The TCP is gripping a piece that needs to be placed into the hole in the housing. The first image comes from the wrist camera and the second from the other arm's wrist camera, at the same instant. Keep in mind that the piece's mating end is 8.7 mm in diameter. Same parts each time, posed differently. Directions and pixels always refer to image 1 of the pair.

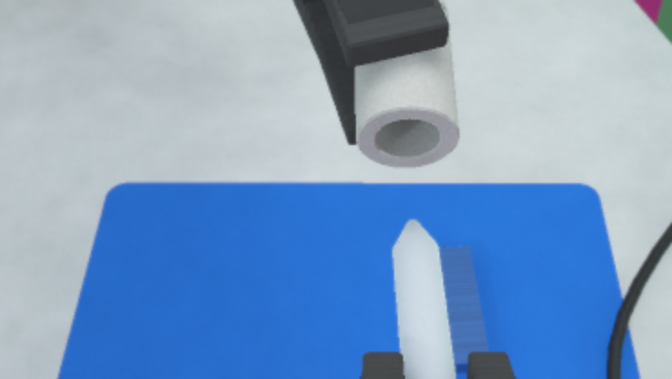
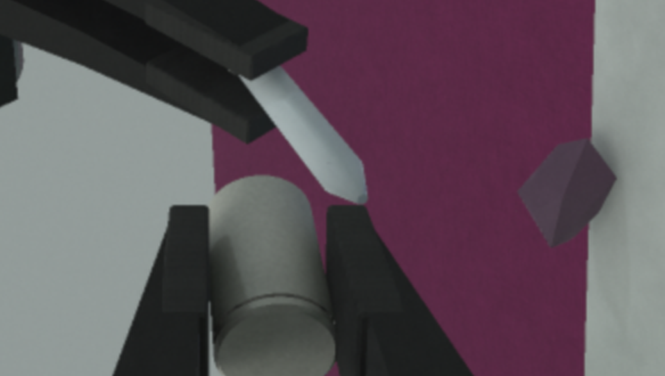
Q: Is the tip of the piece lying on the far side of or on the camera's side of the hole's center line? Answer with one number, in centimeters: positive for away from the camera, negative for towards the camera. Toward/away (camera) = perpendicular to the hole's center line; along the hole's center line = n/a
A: +2.0
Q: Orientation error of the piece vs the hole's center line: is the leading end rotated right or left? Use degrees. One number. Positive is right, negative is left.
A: -1.9

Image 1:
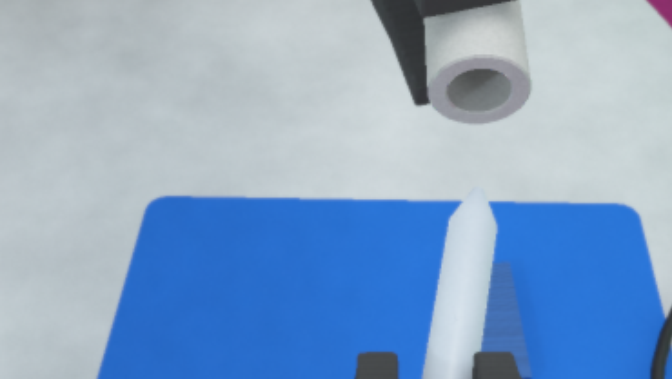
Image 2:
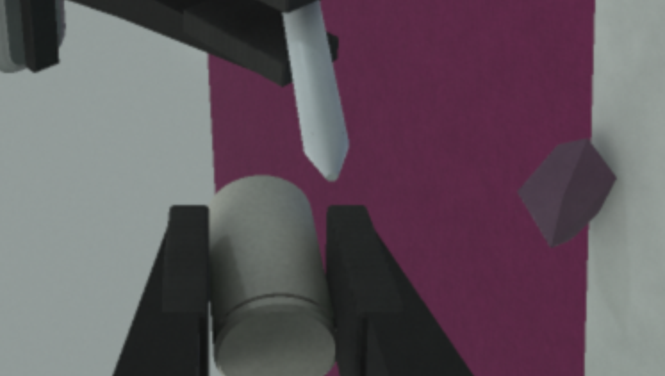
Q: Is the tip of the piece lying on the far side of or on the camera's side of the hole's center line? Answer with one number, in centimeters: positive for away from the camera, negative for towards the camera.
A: +1.5
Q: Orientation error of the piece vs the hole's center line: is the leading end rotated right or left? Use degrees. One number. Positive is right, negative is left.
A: +10.7

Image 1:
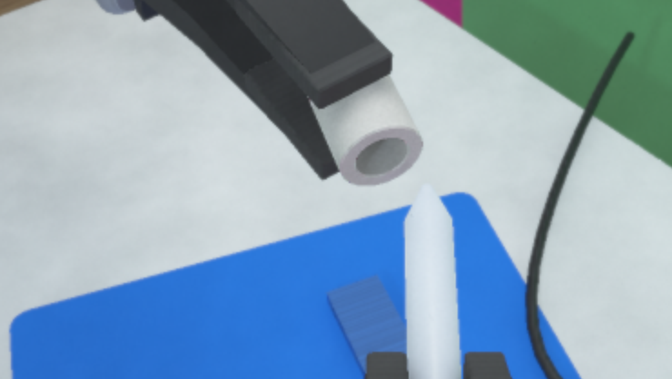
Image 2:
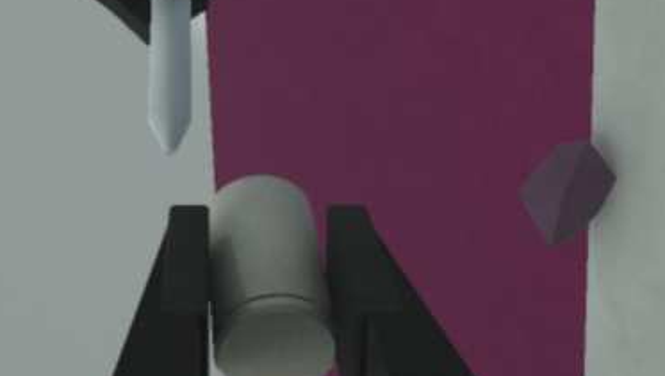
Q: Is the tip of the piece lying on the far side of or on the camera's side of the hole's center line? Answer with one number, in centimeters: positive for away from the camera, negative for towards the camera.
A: -1.4
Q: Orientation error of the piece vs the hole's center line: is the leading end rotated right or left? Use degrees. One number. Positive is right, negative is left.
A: +19.2

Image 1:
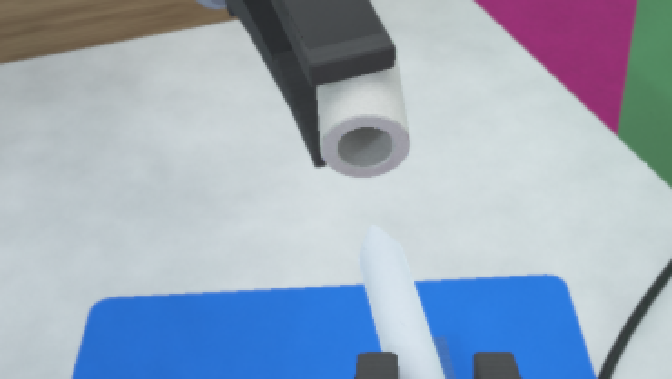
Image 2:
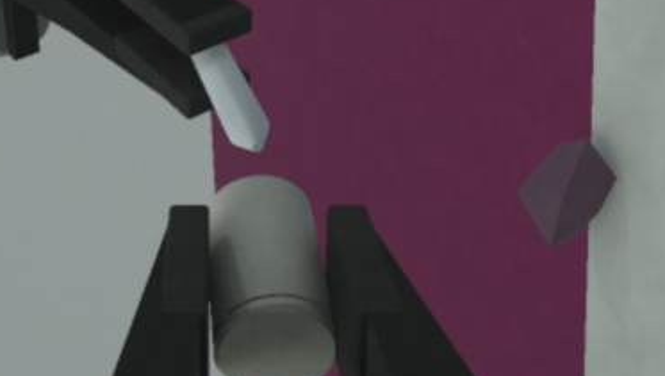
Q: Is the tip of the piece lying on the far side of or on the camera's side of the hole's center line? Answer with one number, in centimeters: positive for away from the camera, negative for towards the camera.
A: +0.2
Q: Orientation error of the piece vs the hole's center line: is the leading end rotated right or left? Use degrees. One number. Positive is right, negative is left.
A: -7.0

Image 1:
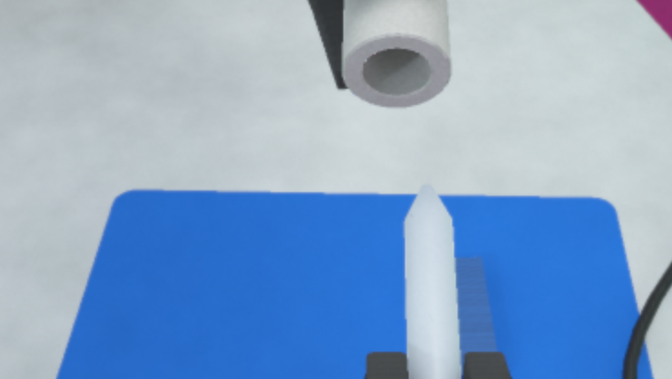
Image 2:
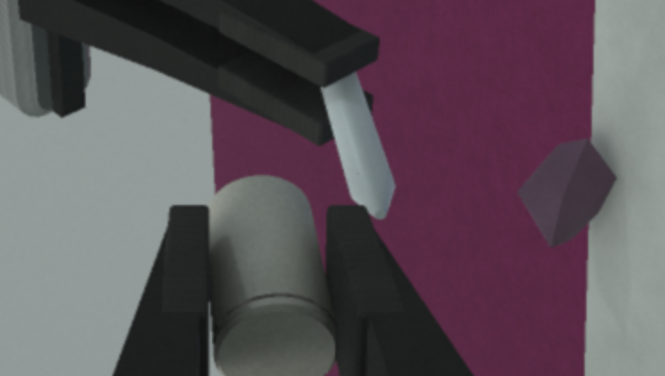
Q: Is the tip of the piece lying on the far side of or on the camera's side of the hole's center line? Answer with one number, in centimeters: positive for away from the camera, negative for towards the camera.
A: +2.4
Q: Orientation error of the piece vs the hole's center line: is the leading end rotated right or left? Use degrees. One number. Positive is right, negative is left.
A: 0.0
